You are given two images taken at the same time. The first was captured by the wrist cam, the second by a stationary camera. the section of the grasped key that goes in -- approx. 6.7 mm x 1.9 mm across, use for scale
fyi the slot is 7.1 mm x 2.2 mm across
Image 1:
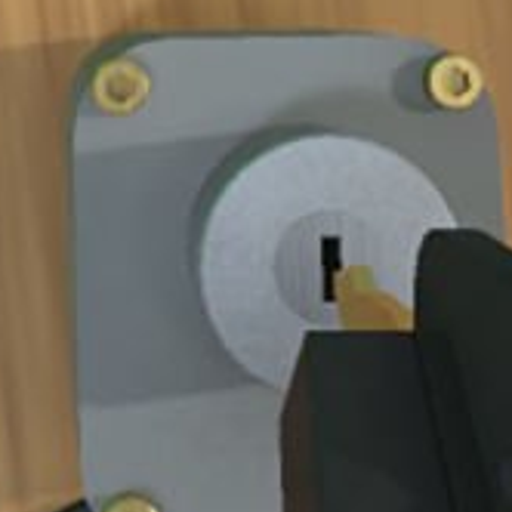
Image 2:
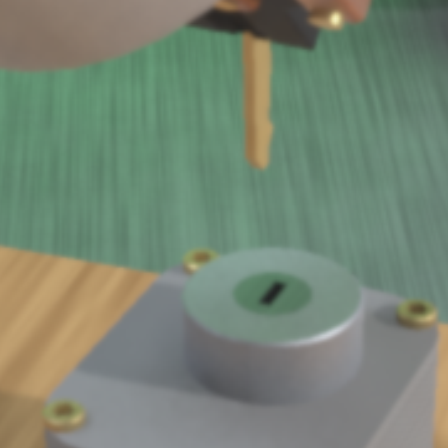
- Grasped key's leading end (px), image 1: (344, 282)
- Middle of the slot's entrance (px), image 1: (331, 268)
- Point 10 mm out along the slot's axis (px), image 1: (354, 288)
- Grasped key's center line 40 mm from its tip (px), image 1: (499, 447)
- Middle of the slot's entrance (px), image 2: (272, 293)
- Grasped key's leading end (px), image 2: (260, 165)
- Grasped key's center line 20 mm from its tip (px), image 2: (258, 52)
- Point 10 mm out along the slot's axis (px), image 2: (272, 240)
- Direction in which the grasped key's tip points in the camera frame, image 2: [0.06, 0.84, 0.54]
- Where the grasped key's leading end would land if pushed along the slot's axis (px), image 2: (260, 279)
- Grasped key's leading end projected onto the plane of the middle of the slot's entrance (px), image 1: (297, 240)
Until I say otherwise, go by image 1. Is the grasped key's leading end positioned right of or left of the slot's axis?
Left
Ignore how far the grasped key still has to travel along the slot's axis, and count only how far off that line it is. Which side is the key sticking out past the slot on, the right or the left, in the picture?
left
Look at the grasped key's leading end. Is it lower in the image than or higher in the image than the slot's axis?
Higher
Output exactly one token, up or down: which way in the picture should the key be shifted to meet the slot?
down
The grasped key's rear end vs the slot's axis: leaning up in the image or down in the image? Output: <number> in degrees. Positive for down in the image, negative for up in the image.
2
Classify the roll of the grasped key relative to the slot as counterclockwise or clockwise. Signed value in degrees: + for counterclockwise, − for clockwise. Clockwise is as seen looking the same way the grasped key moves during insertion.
-1
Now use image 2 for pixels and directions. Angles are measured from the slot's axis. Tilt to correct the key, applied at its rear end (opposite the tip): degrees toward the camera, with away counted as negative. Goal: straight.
-2°
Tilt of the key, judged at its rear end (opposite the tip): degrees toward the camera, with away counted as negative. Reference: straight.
2°
